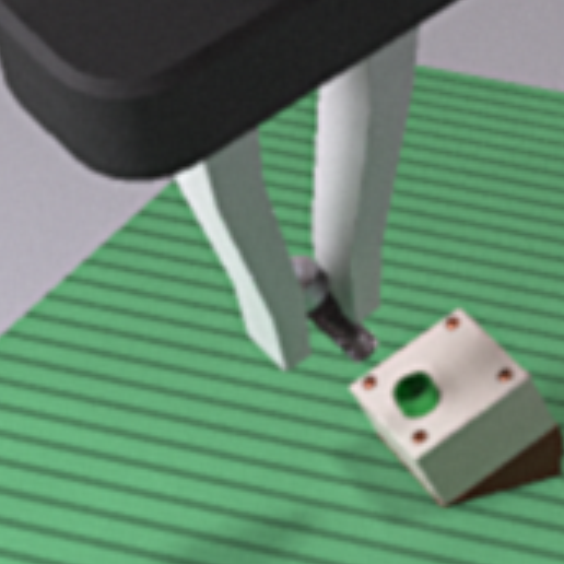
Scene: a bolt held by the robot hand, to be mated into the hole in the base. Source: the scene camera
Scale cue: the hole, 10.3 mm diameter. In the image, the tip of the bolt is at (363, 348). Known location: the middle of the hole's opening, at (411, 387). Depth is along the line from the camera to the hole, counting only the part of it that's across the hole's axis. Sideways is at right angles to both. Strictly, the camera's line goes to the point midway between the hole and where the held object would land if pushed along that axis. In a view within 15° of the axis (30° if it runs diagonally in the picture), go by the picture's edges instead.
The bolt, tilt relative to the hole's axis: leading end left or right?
Right
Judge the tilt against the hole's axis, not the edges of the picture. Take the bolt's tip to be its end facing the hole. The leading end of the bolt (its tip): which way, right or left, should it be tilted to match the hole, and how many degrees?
Left, 11°
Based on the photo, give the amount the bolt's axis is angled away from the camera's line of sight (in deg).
49
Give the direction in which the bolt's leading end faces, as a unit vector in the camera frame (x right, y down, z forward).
[0.42, 0.45, 0.78]
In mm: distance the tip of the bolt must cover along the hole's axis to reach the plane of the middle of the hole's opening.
23.0 mm
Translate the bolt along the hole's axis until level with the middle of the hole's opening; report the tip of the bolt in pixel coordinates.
(396, 401)
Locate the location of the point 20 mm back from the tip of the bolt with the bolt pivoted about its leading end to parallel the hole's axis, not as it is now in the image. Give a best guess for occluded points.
(333, 300)
